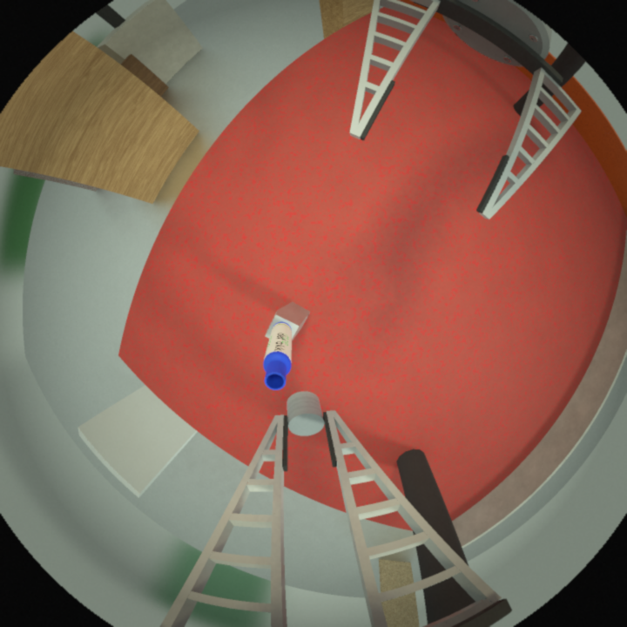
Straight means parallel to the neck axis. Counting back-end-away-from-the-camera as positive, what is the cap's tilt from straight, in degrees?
7 degrees
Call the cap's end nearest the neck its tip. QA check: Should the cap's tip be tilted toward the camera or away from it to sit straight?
The tip should be tilted 7° away from the camera.
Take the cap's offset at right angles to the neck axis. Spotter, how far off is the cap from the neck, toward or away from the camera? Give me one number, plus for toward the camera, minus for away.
+2.1 mm
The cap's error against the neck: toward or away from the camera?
Toward
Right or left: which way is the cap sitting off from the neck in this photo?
right
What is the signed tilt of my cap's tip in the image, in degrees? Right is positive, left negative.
-4°
